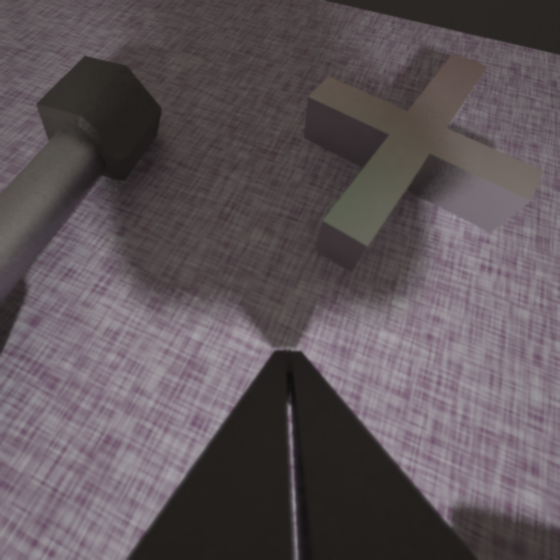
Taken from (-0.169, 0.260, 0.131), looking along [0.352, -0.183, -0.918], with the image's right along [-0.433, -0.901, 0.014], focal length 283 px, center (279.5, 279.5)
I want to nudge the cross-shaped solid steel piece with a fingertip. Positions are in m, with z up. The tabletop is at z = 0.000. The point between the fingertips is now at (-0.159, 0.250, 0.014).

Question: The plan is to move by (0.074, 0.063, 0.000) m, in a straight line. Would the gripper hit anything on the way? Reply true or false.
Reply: false

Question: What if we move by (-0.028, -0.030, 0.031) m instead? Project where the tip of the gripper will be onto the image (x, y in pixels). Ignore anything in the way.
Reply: (429, 397)
